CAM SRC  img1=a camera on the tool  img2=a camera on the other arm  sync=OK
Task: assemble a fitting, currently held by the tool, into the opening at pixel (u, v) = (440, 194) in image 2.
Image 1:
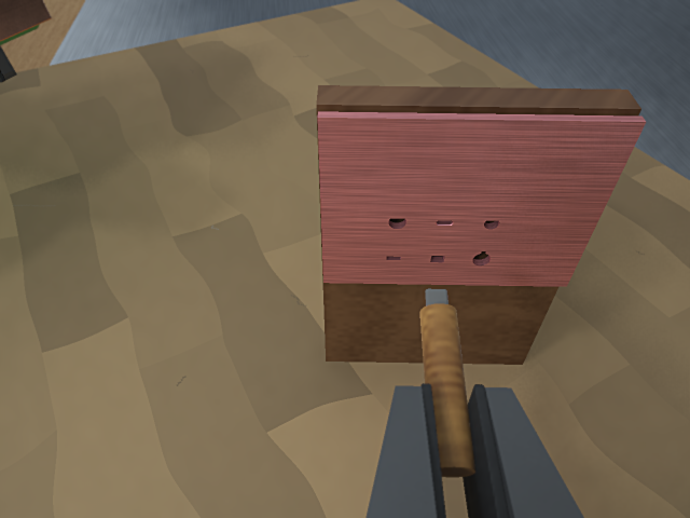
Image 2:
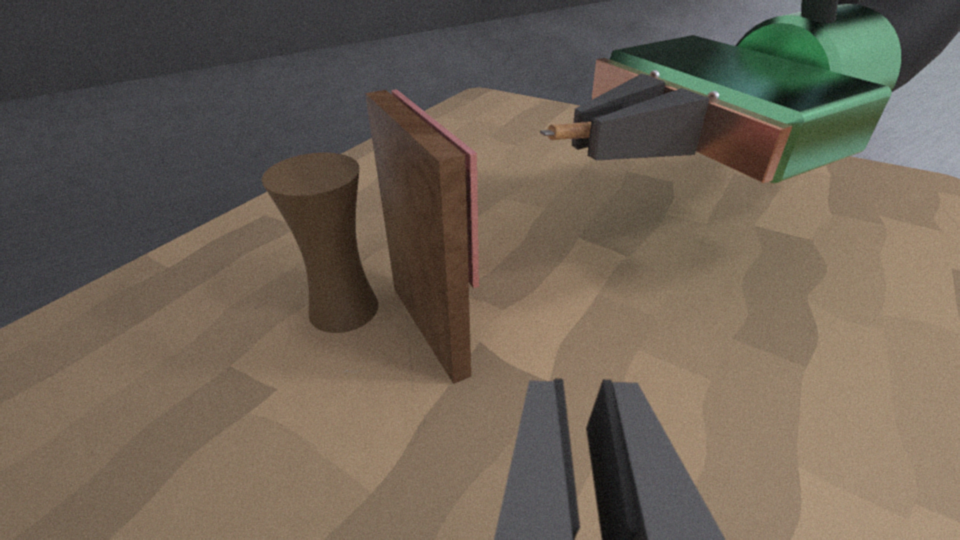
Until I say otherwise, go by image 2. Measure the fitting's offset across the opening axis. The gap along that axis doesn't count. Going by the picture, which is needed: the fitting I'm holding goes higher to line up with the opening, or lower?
lower

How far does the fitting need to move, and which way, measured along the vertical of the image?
13.6 mm toward the bottom

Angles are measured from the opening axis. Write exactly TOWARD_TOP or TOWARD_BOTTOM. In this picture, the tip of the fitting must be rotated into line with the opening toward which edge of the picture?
TOWARD_BOTTOM

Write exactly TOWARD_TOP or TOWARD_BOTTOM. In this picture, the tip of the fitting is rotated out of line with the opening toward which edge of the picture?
TOWARD_TOP

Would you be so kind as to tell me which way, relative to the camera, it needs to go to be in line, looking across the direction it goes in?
Away from the camera

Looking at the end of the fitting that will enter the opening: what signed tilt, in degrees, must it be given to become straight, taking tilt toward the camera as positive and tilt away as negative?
-4°

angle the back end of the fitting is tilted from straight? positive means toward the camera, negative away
-4°

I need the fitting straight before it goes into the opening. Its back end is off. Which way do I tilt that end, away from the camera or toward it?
Toward the camera.
